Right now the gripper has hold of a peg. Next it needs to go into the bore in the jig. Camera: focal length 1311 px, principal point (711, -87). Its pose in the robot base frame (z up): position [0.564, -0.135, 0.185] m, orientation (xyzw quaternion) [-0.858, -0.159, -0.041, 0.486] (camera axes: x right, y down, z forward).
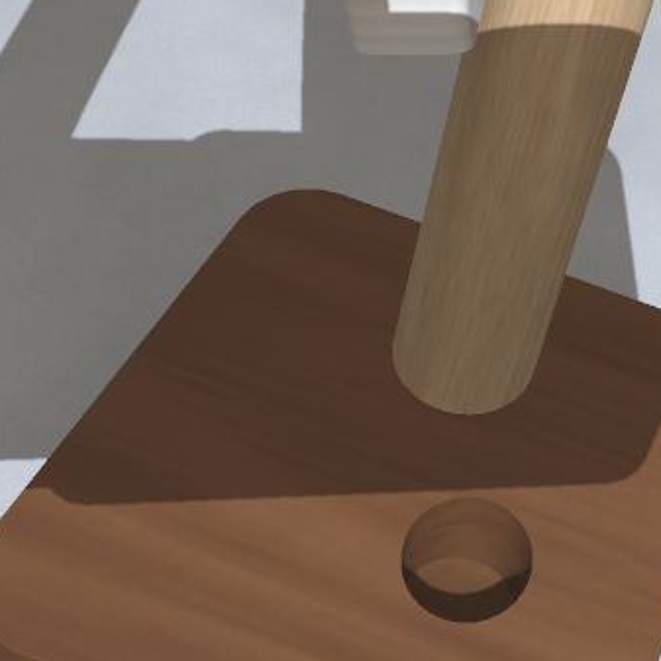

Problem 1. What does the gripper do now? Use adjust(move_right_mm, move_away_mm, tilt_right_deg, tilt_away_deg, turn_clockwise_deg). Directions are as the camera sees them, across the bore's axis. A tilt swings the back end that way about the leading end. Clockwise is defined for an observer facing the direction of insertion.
adjust(5.4, -2.9, -3, -2, 0)
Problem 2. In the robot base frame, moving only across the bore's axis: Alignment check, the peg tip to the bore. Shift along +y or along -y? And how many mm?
2 mm -y
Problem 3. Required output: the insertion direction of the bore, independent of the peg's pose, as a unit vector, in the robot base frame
[0.00, 0.00, -1.00]
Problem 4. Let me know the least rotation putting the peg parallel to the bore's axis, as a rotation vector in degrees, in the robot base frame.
[3, -3, 0]
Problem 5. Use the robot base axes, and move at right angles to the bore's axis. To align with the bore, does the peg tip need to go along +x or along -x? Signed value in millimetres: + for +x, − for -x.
6
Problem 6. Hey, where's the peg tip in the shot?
(464, 353)
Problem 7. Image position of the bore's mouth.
(467, 557)
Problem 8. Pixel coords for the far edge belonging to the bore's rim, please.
(479, 497)
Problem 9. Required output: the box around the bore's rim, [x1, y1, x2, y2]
[400, 497, 532, 622]
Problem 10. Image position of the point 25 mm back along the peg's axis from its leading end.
(509, 194)
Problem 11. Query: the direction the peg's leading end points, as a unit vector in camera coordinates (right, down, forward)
[-0.28, 0.83, 0.49]
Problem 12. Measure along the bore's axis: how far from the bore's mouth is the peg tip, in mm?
35 mm
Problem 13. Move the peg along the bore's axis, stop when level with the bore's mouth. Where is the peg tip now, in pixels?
(430, 529)
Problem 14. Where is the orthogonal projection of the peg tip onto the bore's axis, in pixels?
(507, 382)
